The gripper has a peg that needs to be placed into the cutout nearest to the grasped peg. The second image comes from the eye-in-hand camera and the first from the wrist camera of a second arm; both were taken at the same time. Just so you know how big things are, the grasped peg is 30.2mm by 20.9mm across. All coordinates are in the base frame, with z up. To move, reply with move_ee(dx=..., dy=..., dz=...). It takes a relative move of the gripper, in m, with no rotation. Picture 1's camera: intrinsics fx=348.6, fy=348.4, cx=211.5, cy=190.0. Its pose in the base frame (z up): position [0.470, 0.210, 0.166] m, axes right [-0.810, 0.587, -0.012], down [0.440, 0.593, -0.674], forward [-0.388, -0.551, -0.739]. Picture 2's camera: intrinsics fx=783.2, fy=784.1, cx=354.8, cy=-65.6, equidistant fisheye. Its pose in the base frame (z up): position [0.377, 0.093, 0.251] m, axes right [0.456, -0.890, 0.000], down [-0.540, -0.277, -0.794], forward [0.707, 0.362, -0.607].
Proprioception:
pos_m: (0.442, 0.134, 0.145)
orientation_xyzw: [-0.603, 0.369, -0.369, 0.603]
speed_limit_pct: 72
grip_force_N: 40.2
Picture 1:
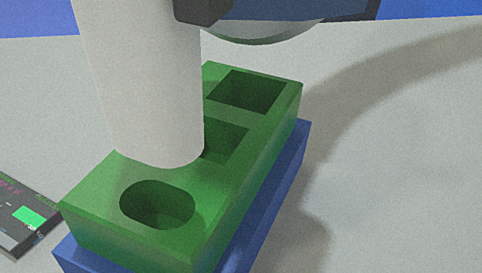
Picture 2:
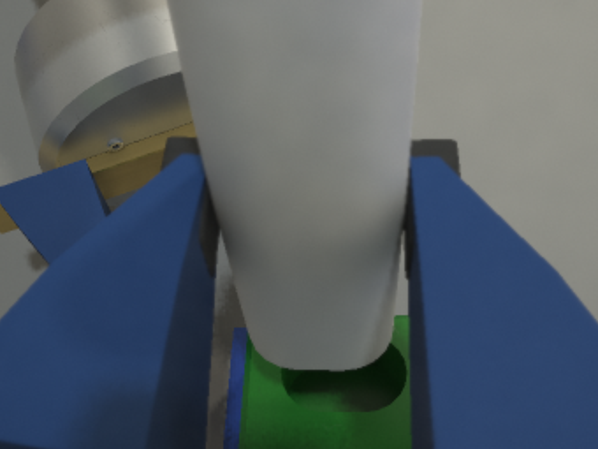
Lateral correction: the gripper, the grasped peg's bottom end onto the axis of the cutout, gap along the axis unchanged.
move_ee(dx=0.003, dy=-0.004, dz=0.000)
